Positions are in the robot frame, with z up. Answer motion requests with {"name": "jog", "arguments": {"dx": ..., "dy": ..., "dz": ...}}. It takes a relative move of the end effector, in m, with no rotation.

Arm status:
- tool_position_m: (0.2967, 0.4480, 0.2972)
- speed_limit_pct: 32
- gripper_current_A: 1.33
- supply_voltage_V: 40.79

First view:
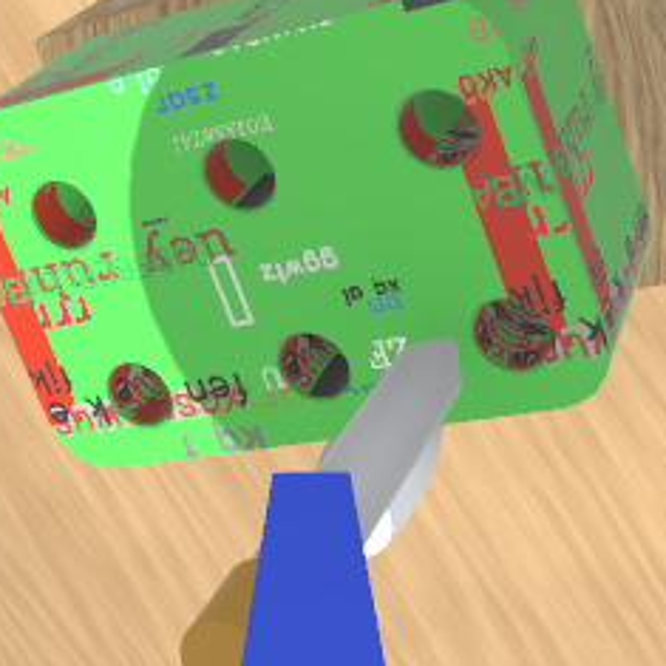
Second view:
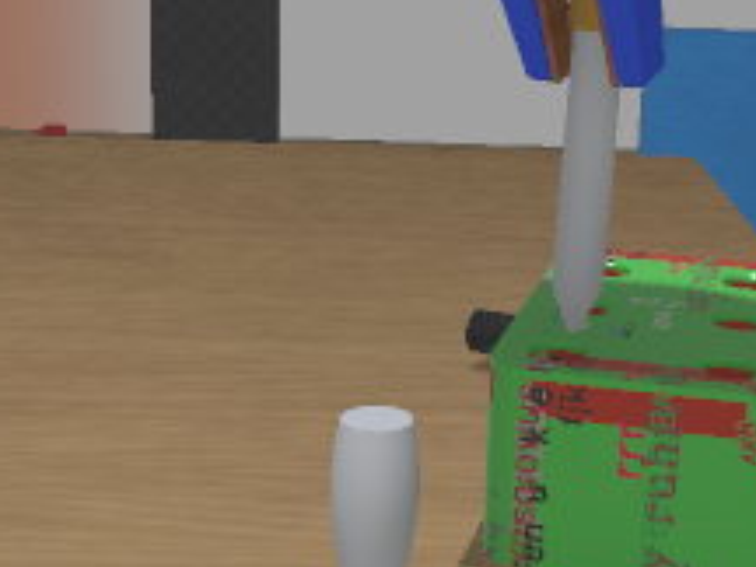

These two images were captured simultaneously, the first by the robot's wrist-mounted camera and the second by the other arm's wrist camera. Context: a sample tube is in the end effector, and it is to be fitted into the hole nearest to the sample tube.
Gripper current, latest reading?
1.33 A
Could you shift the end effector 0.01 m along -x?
{"name": "jog", "arguments": {"dx": -0.0100, "dy": 0.0000, "dz": 0.0000}}
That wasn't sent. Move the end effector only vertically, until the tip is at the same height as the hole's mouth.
{"name": "jog", "arguments": {"dx": 0.0000, "dy": 0.0000, "dz": -0.0016}}
